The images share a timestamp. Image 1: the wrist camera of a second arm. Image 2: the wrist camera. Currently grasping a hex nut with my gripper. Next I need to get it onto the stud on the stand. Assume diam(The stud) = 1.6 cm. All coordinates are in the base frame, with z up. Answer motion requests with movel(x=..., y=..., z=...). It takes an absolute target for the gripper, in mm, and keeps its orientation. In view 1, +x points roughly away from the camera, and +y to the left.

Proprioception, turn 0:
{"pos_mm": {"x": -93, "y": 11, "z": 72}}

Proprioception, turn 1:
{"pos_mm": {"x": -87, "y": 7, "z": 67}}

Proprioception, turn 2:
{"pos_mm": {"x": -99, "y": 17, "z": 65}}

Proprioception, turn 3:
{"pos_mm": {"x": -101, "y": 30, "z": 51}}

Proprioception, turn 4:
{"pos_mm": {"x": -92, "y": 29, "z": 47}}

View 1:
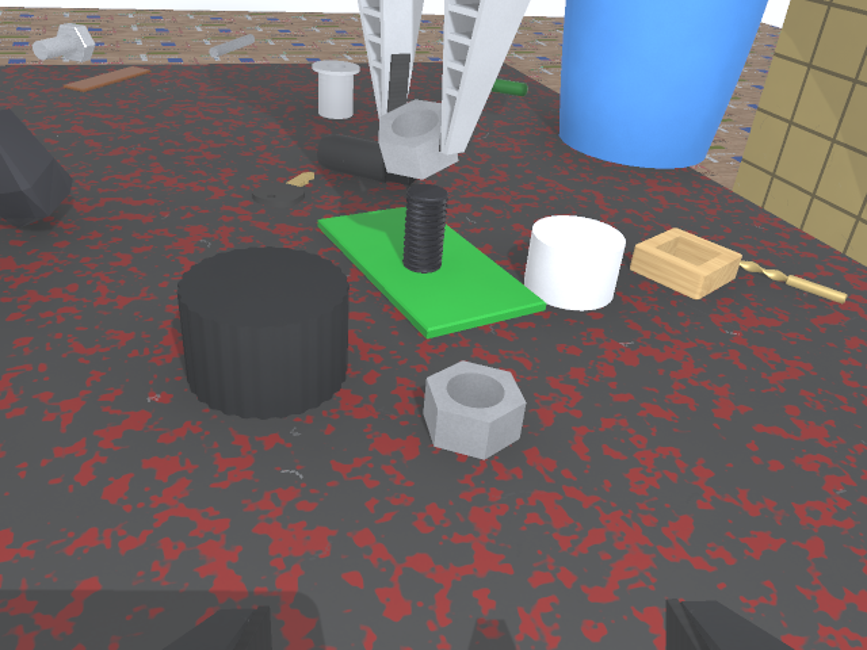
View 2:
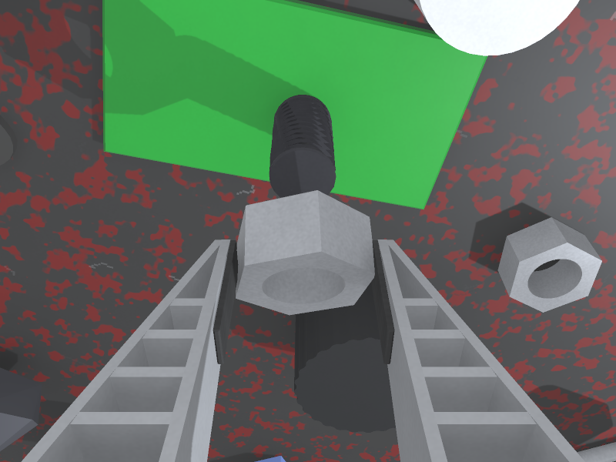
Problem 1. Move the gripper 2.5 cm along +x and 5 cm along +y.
movel(x=-67, y=79, z=47)
